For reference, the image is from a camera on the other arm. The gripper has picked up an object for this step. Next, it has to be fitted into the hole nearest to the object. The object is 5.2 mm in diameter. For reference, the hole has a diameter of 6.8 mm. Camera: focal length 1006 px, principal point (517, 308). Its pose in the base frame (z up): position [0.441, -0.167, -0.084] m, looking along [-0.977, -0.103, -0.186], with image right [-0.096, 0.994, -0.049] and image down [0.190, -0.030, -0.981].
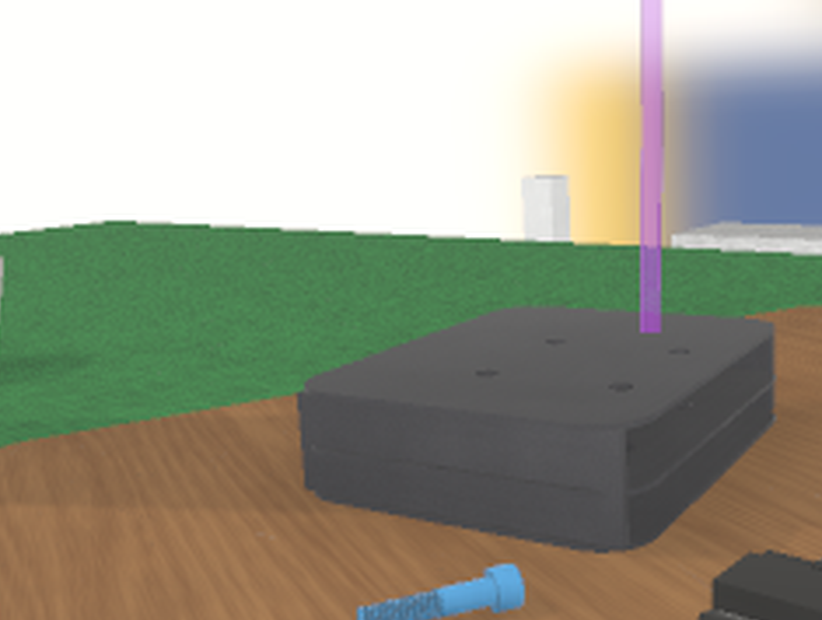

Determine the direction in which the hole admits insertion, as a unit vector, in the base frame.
[0.00, 0.00, -1.00]
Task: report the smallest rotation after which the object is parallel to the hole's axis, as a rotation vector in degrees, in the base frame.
[2, 2, 0]
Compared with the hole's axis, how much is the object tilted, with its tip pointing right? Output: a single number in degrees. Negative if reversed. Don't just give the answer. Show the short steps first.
Tip at (650, 331)
50 mm back along its center line: (651, 133)
If it were straight, that would be at (646, 133)
The difference has a component of 5.8 px right
At about 4.07 px/mm, that's 5.8 / 4.07 = 1.4 mm
Its top leans asin(1.4 / 50) = 2° that way, so its tip points left
=> -2
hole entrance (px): (621, 386)
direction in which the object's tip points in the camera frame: [0.02, 0.99, 0.15]
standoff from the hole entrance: 15.0 mm
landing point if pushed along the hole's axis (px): (652, 388)
